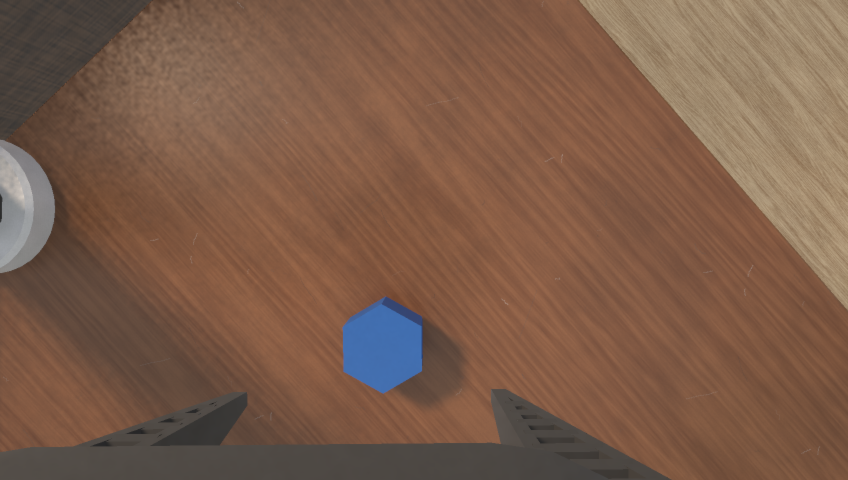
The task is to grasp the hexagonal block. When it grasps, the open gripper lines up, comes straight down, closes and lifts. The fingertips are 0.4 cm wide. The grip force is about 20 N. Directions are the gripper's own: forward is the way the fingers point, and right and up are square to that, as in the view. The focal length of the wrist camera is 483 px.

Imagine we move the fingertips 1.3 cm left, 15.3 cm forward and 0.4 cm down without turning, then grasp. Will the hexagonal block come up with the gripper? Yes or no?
No
